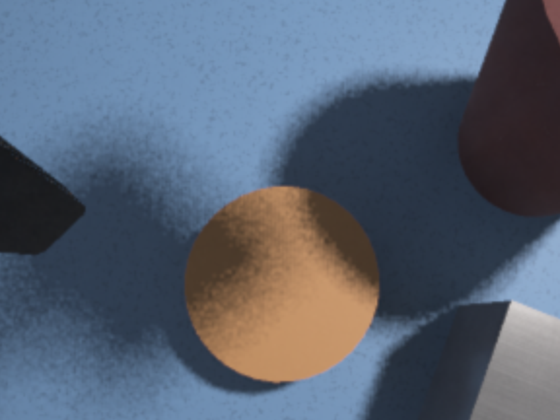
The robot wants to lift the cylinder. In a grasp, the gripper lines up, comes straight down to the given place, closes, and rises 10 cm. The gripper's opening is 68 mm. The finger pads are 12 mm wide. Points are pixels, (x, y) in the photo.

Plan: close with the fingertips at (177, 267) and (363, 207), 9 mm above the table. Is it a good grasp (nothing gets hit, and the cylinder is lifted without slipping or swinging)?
Yes.
